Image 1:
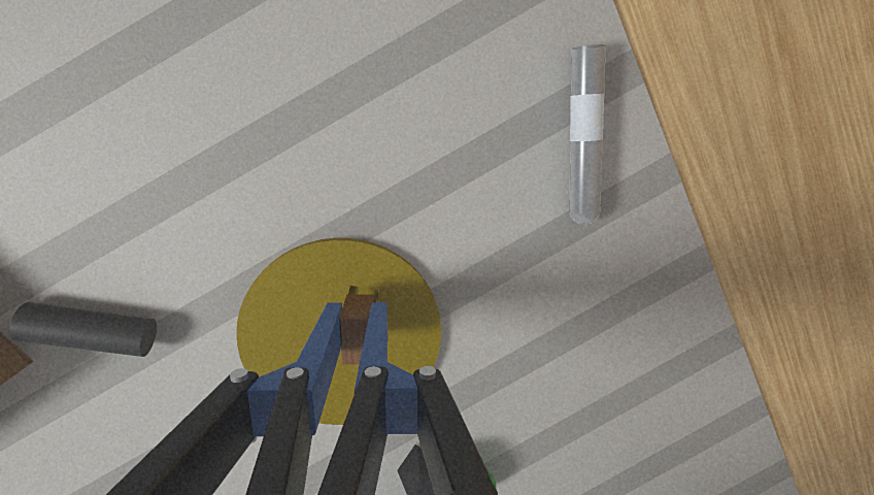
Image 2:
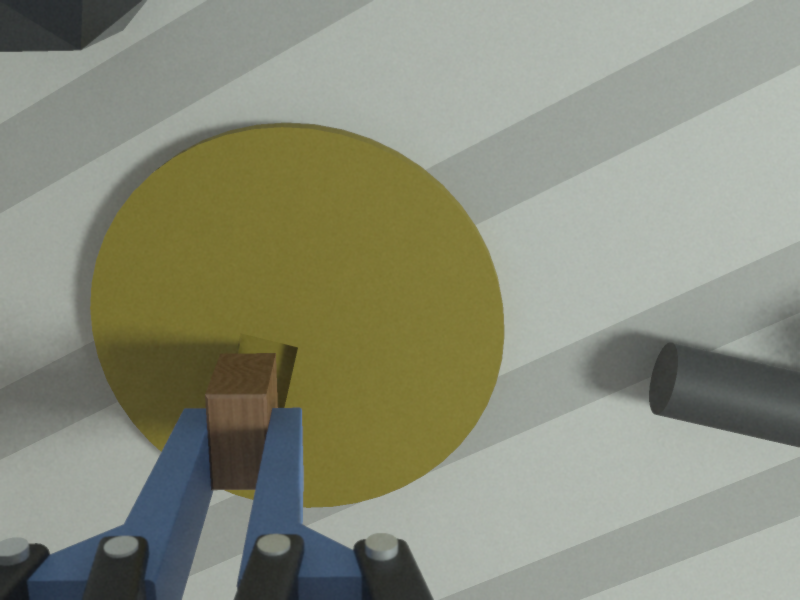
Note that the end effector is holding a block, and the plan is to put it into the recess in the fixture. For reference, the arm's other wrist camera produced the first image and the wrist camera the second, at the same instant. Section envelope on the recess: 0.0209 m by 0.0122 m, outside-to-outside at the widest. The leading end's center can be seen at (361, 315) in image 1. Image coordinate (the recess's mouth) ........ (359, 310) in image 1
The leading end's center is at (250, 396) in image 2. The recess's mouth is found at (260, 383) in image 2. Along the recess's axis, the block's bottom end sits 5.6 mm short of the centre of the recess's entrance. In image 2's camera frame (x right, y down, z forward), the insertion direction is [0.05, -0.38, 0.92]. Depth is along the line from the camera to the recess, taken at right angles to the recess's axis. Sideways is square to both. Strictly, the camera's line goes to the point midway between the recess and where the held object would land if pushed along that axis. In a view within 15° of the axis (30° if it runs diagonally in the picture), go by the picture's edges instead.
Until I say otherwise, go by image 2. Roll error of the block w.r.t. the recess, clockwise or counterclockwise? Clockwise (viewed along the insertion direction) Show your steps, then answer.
Across its leading end, its midline runs from (226, 396) to (274, 396)
Matched to the recess, that would run from (226, 391) to (274, 401)
So it's rolled about 13° counterclockwise
Final answer: counterclockwise
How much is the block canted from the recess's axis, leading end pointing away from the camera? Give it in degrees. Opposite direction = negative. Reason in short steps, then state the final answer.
If it were straight, the block would be seen about 31° from end-on
It's seen about 26° from end-on
Its back end leans 31 - 26 = 5° toward the camera, so its leading end points away from the camera
Final answer: 5
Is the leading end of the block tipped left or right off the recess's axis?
left
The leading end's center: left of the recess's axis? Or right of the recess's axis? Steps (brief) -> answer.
Leading end at (250, 396), recess at (260, 383)
Gap along the axis ≈ 5.6 mm
Pushed straight in, it lands at (255, 384)
Its miss has a component of 3.7 px left
Scale that way ≈ 4.78 px/mm
Offset = 3.7 / 4.78 = 0.8 mm
Final answer: left
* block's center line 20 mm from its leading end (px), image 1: (355, 340)
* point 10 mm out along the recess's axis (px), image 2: (250, 406)
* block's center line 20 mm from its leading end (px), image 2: (238, 442)
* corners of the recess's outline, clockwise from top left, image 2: (240, 333), (298, 347), (279, 431), (223, 418)
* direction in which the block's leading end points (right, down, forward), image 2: [-0.04, -0.33, 0.94]
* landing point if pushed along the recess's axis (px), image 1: (362, 310)
